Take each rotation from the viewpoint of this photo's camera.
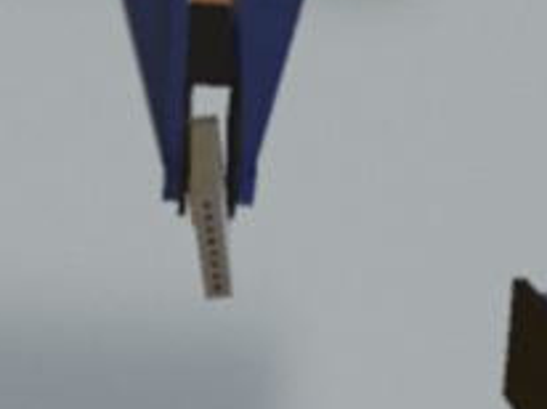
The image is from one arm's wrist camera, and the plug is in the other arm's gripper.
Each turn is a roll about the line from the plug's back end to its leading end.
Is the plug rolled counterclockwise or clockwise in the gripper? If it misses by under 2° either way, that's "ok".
counterclockwise
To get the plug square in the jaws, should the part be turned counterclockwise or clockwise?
clockwise
